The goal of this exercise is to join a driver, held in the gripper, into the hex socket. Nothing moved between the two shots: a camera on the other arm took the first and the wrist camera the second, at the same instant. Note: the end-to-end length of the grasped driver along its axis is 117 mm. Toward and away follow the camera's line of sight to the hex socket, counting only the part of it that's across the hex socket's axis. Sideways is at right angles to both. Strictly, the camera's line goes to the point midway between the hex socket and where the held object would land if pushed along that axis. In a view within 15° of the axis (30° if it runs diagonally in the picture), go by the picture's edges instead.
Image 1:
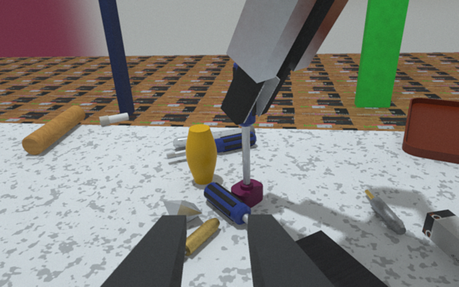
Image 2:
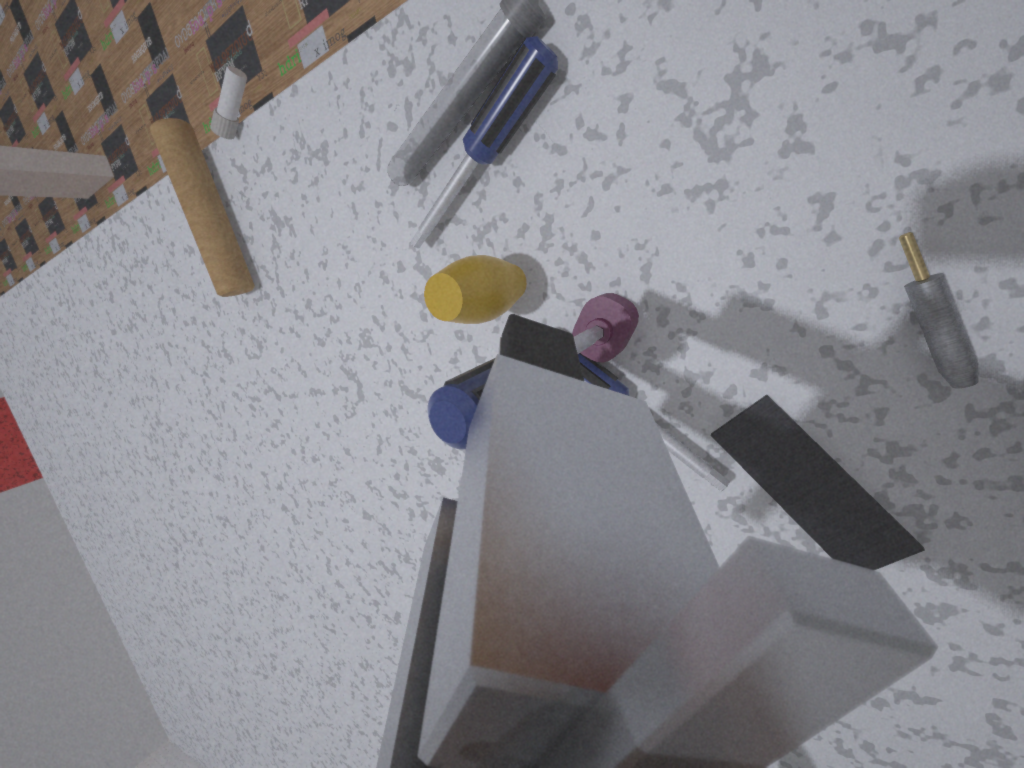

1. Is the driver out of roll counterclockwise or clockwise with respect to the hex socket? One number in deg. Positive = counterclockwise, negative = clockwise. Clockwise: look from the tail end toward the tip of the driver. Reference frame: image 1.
0.0
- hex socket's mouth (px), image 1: (246, 183)
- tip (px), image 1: (246, 183)
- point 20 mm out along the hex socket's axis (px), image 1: (246, 165)
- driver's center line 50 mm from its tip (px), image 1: (245, 135)
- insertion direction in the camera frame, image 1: [0.04, 0.90, 0.43]
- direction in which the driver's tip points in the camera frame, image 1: [0.04, 0.90, 0.43]
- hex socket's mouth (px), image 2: (597, 332)
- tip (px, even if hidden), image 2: (596, 332)
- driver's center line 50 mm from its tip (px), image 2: (553, 359)
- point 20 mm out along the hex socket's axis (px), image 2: (581, 341)
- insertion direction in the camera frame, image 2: [0.49, -0.29, 0.82]
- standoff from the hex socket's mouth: 0 mm
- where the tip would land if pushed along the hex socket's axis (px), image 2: (597, 332)
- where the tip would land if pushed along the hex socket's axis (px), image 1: (246, 183)
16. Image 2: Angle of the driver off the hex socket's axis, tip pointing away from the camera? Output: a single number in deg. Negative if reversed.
-0.2
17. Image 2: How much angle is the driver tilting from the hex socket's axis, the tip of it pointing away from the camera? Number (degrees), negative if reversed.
-0.2
